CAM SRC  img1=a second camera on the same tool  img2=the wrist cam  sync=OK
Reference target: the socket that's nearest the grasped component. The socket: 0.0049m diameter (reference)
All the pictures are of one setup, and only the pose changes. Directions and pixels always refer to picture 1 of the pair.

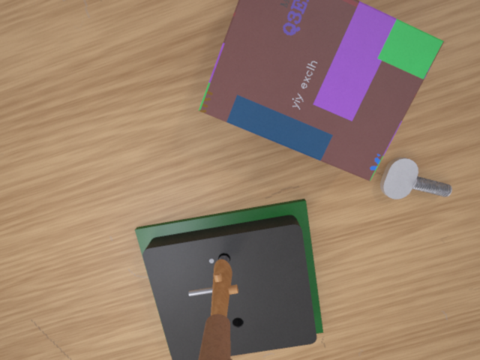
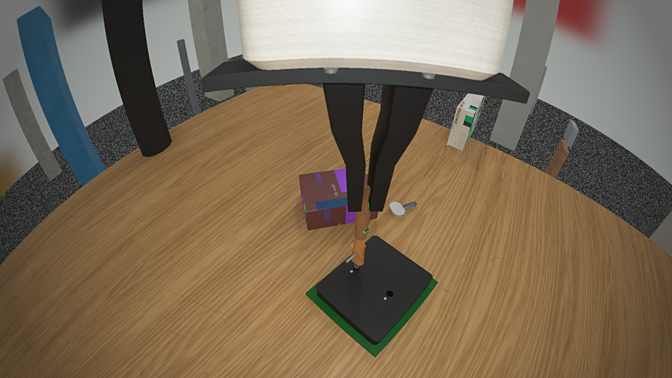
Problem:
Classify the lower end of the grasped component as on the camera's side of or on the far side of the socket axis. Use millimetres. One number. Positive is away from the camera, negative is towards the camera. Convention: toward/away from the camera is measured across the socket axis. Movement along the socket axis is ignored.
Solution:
0.0
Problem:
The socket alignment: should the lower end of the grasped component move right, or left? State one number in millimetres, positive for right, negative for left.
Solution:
0.0
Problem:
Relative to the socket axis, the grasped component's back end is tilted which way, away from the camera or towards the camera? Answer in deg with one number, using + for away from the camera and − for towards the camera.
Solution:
0
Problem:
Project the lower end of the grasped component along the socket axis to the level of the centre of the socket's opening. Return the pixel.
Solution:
(224, 258)

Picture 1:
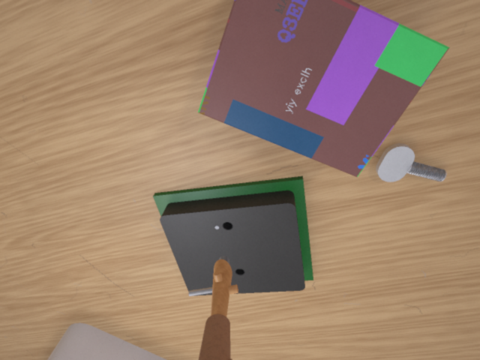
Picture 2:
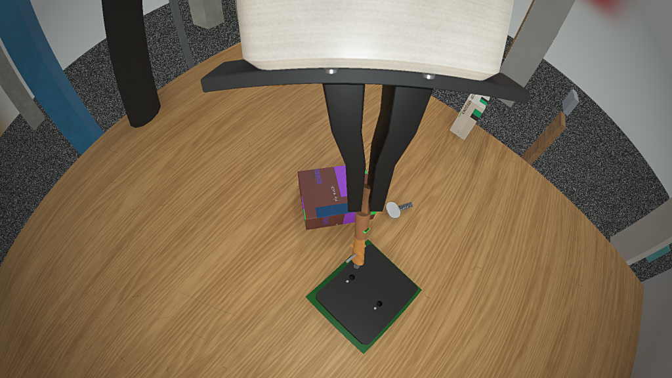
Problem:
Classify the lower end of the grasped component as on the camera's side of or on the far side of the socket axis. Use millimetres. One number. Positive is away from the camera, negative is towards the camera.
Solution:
-3.2
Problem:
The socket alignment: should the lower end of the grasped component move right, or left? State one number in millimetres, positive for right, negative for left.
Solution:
-1.4
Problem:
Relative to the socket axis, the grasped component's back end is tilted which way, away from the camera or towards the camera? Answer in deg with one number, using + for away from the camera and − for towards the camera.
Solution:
-17
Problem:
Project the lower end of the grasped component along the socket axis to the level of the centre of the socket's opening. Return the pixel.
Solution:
(231, 221)
